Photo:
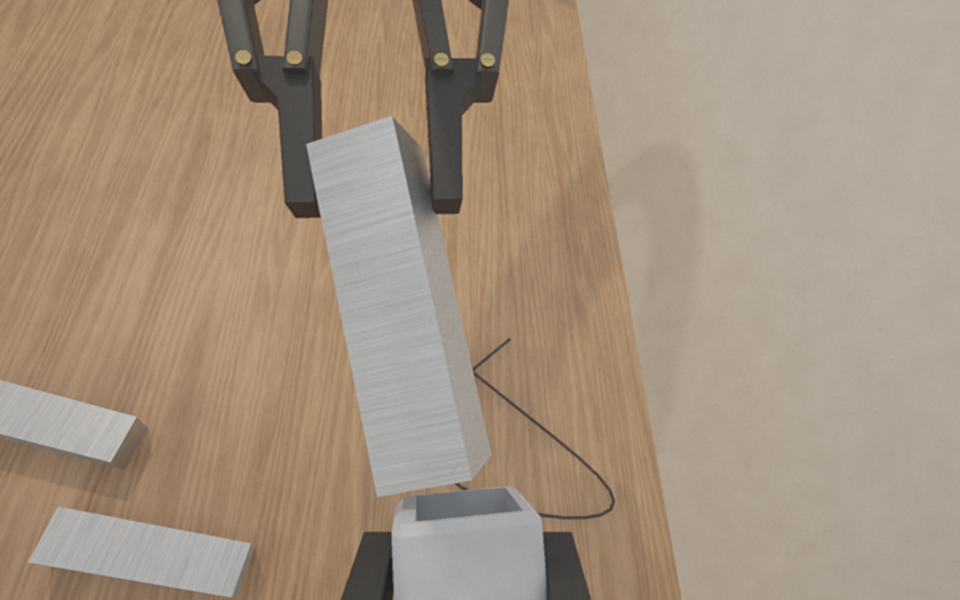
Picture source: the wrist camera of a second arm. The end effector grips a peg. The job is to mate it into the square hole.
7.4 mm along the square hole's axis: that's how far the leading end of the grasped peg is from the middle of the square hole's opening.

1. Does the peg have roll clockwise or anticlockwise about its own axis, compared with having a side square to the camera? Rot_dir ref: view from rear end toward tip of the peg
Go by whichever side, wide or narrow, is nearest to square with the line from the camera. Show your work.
Across its tip, its midline runs from [395, 482] to [482, 466]
Square to the camera, that would run from [392, 486] to [483, 462]
So it's rolled about 20° clockwise
Final answer: Clockwise
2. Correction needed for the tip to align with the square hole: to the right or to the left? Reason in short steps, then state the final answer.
Tip at [438, 474], square hole at [464, 502]
Gap along the axis ≈ 7.4 mm
Pushed straight in, it lands at [439, 499]
Its miss has a component of 24.9 px to the left
Scale that way ≈ 3.38 px/mm
Offset = 24.9 / 3.38 = 7.4 mm
Final answer: Right
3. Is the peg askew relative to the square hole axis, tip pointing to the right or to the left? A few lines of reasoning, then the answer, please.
Tip at [438, 474]
50 mm back along its center line: [404, 314]
If it were straight, that would be at [429, 311]
The difference has a component of 25.4 px to the left
At about 3.19 px/mm, that's 25.4 / 3.19 = 8.0 mm
Its rear end leans asin(8.0 / 50) = 9° that way, so its tip points to the right
Final answer: Right
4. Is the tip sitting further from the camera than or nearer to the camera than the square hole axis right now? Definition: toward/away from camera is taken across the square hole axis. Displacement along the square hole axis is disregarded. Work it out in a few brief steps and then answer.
Tip at [438, 474], square hole at [464, 502]
Gap along the axis ≈ 7.4 mm
Pushed straight in, it lands at [439, 499]
Its miss has a component of 5.3 px further from the camera
Scale that way ≈ 0.84 px/mm
Offset = 5.3 / 0.84 = 6.3 mm
Final answer: Further
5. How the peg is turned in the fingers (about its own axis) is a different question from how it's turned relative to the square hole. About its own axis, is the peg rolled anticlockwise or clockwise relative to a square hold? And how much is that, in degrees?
Clockwise, 20 degrees
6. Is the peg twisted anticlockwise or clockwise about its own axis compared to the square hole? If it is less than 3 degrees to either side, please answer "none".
Clockwise
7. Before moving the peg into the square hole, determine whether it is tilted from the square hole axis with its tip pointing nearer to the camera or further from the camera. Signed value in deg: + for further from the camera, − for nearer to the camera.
1
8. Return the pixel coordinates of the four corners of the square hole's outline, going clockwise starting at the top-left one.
[415, 496], [505, 487], [523, 510], [415, 521]
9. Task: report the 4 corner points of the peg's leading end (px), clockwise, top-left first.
[377, 496], [411, 469], [491, 454], [471, 480]
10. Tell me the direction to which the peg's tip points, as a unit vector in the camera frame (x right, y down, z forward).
[0.22, 0.97, -0.10]
